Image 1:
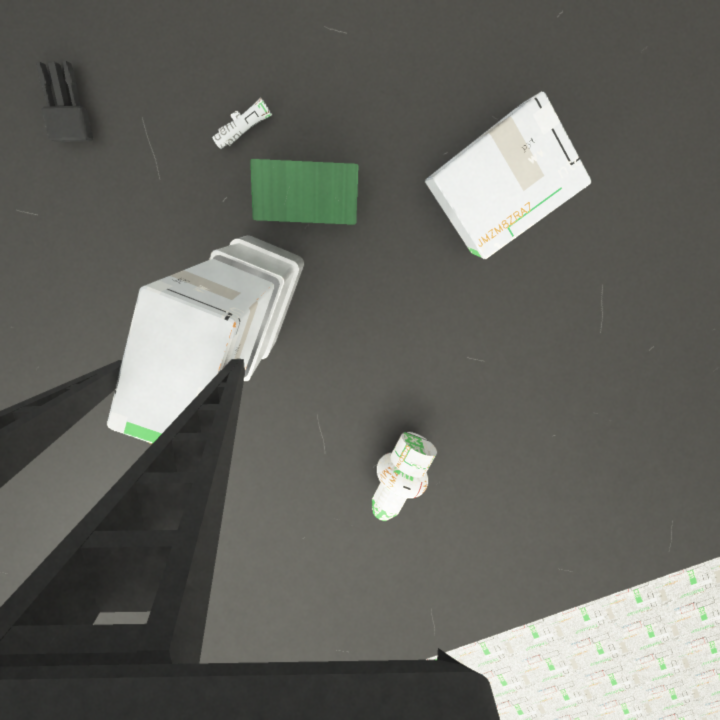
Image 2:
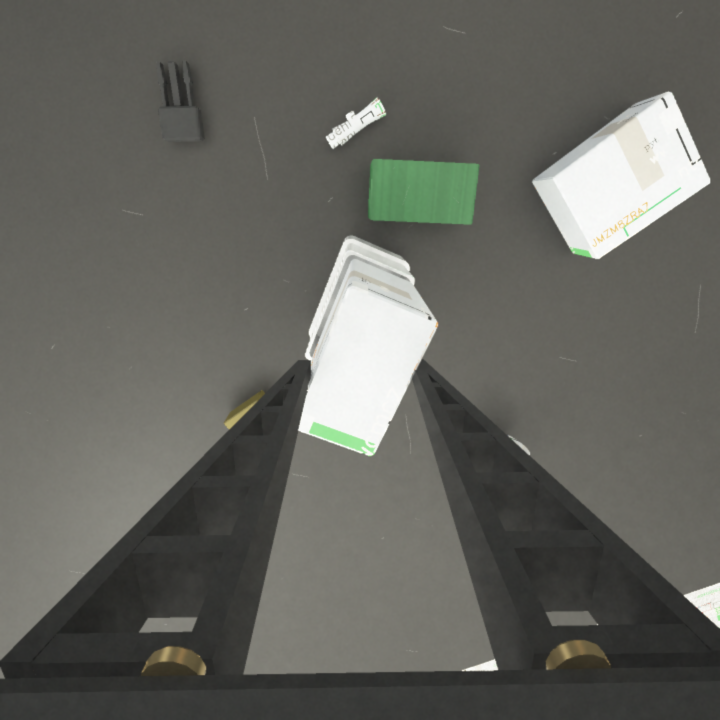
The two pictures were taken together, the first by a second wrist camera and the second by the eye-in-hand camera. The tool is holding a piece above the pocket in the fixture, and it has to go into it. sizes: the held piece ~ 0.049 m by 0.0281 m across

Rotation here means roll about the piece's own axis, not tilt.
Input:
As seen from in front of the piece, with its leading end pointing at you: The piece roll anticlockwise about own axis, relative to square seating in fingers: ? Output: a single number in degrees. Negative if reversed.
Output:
23
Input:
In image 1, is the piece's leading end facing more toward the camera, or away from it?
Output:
Away
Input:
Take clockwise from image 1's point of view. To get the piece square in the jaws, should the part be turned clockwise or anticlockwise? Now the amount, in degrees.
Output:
Anticlockwise, 23°
